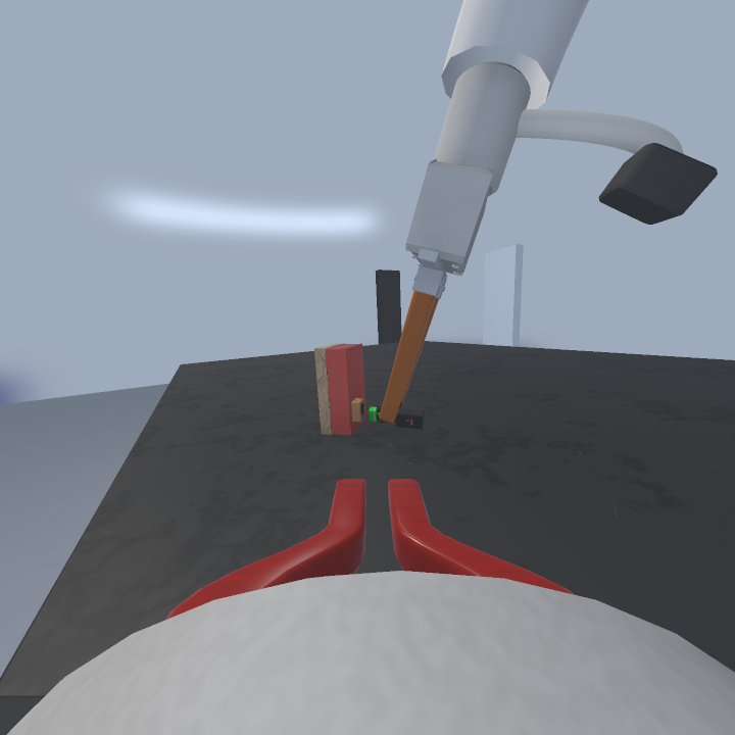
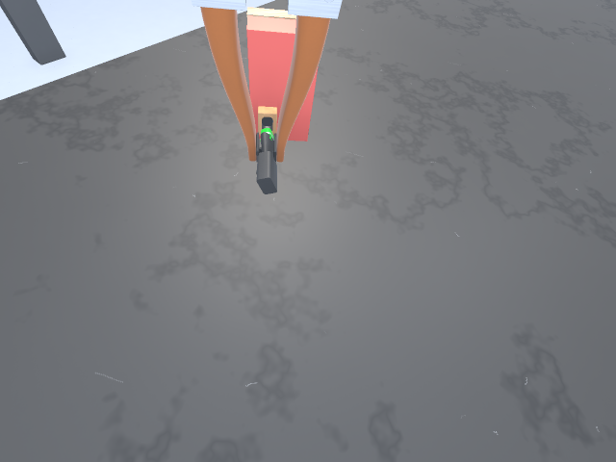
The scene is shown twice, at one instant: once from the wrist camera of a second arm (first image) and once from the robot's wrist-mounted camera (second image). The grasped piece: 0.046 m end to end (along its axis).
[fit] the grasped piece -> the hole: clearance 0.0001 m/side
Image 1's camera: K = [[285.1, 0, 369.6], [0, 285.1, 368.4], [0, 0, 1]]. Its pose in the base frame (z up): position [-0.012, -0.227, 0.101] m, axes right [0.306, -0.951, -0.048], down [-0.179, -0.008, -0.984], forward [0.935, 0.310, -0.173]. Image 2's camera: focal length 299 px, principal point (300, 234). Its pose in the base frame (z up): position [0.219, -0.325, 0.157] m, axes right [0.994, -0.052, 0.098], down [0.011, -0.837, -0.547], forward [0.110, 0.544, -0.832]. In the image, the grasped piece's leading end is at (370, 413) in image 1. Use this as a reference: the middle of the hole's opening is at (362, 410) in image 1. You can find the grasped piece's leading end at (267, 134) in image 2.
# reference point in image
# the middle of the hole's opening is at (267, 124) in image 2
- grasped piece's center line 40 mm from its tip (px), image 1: (415, 418)
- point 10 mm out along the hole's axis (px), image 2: (267, 133)
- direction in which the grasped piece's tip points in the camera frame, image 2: [-0.05, -0.87, 0.50]
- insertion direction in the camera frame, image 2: [-0.05, -0.84, 0.54]
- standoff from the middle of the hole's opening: 7.3 mm
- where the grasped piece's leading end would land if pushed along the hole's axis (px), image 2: (267, 128)
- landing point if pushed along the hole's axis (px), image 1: (362, 413)

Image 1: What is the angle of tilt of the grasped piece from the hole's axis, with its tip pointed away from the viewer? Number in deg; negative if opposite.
-1

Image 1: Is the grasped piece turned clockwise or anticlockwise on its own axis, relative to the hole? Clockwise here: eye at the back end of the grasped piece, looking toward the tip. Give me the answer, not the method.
anticlockwise

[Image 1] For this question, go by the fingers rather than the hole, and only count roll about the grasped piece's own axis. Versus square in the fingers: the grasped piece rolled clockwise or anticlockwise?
anticlockwise

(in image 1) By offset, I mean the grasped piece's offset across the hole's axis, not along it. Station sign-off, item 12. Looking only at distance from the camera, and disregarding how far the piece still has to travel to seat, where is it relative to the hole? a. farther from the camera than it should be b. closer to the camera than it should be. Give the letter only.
a

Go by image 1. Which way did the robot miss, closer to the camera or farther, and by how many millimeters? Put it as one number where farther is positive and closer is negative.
+1.3 mm

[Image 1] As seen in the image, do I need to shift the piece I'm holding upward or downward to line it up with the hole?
upward

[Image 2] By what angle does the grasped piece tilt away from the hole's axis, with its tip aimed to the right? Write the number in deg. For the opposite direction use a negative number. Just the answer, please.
0

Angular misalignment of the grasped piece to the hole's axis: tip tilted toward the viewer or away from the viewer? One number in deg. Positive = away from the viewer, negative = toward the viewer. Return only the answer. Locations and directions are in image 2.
-3

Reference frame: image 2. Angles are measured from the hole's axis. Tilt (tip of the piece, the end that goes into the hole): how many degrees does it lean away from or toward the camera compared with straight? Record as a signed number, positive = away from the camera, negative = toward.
-3°
